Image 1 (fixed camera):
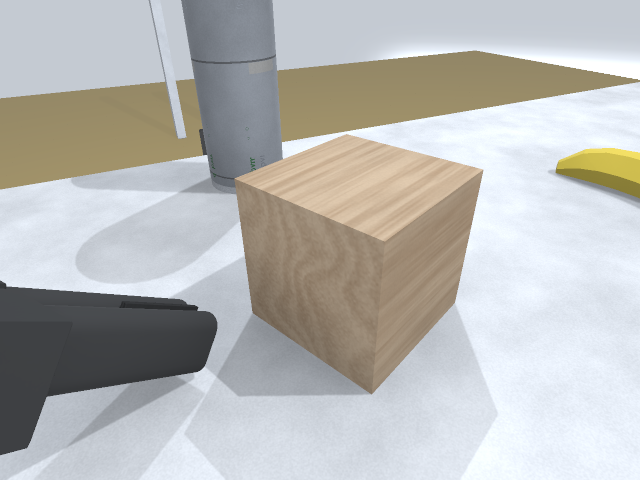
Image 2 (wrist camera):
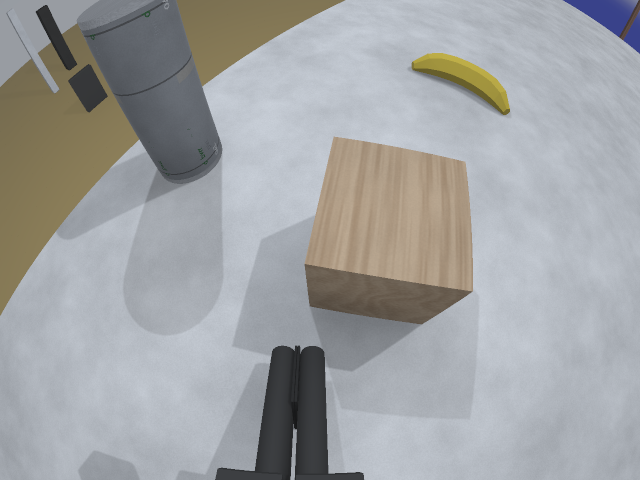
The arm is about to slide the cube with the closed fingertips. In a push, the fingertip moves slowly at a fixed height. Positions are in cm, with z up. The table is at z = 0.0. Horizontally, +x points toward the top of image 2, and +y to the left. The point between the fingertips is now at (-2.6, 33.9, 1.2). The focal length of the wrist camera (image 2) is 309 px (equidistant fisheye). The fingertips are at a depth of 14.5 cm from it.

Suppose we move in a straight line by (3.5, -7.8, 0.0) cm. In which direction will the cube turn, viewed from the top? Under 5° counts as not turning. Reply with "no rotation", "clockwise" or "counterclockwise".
counterclockwise

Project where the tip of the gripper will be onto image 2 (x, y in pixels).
(442, 292)

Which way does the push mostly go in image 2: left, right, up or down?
right

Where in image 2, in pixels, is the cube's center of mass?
(384, 239)

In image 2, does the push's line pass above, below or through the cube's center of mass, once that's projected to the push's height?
Below it
